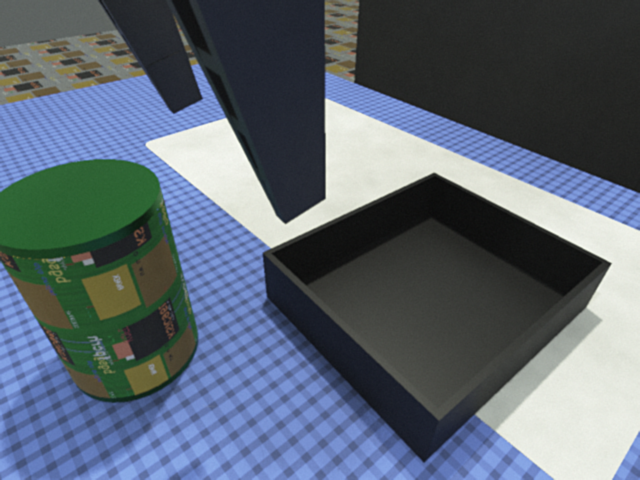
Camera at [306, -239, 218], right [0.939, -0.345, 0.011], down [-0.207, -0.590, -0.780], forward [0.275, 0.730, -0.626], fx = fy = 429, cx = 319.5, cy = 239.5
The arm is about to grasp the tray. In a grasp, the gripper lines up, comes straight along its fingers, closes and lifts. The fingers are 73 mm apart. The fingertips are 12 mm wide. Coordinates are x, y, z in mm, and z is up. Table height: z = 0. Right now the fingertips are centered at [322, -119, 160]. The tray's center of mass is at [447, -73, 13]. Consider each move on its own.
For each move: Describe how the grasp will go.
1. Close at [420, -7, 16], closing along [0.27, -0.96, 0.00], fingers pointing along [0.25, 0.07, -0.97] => It's held firmly, and lifts cleanly.
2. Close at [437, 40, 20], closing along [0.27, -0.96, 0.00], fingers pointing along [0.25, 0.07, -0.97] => A finger hits the tray on the way in.
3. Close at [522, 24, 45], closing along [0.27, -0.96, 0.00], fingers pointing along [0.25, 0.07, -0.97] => The fingers miss it, and close on air.
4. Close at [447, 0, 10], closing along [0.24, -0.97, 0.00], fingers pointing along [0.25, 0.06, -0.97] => It's held firmly, and lifts cleanly.
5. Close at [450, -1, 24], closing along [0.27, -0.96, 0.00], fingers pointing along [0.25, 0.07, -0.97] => It's held firmly, and lifts cleanly.
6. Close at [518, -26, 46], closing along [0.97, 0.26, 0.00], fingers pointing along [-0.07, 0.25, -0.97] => The fingers miss it, and close on air.
